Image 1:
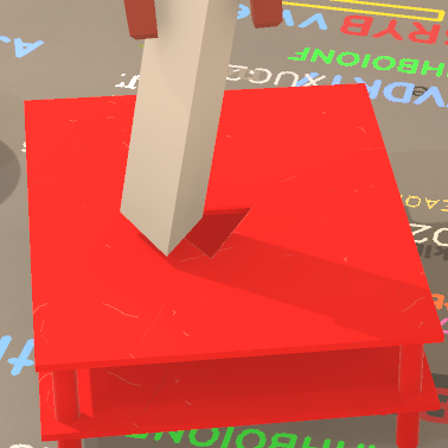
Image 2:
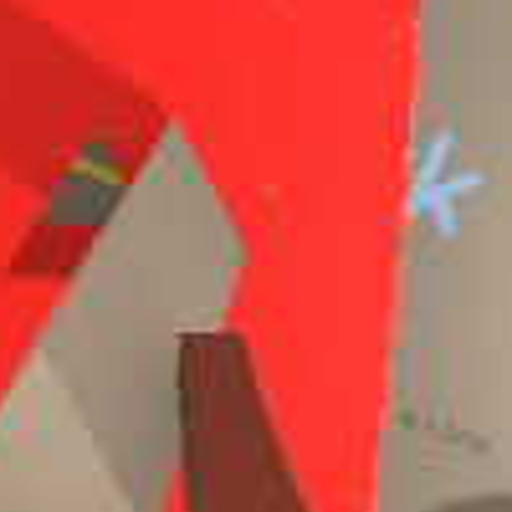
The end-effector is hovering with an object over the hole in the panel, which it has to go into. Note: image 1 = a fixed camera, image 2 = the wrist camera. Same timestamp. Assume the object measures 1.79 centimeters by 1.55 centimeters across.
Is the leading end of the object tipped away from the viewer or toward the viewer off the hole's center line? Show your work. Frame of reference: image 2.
Leading end at (171,202)
50 mm back along its center line: (92,362)
If it were straight, that would be at (181,384)
The difference has a component of 17.4 px toward the viewer
At about 10.11 px/mm, that's 17.4 / 10.11 = 1.7 mm
Its rear end leans asin(1.7 / 50) = 2° that way, so its leading end points away from the viewer
So: away
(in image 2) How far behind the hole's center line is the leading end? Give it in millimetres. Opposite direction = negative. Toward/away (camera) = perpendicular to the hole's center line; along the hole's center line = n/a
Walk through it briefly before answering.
Image 2: leading end at (171,202), hole at (91,229)
Image 1: leading end at (163,228), hole at (205,224)
Let g be the gap along the axis, d the offset away from image 2's camera, and s the offset to the right in image 2
s ≈ 9.6 mm
In image 2 it looks -4.0 mm out along the axis: 0.34 g + 0.94 d - 0.07 s = -4.0
In image 1 it looks -0.6 mm out along the axis: 0.83 g + 0.55 d - 0.05 s = -0.6
Solving: g = 2.9 mm, d = -4.6 mm
So: -4.6
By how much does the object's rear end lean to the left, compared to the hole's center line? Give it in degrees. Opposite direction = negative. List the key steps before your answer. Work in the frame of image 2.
Leading end at (171,202)
50 mm back along its center line: (92,362)
If it were straight, that would be at (181,384)
The difference has a component of 89.3 px to the left
At about 11.16 px/mm, that's 89.3 / 11.16 = 8.0 mm
Its rear end leans asin(8.0 / 50) = 9° that way, so its leading end points to the right
So: +9
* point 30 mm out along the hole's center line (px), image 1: (202,105)
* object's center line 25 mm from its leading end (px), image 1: (178,130)
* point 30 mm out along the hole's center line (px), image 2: (82,328)
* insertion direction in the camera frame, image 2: [0.05, -0.45, 0.89]
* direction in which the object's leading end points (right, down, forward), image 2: [0.21, -0.41, 0.89]
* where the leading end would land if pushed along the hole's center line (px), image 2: (170,195)
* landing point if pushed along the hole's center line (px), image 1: (163,239)
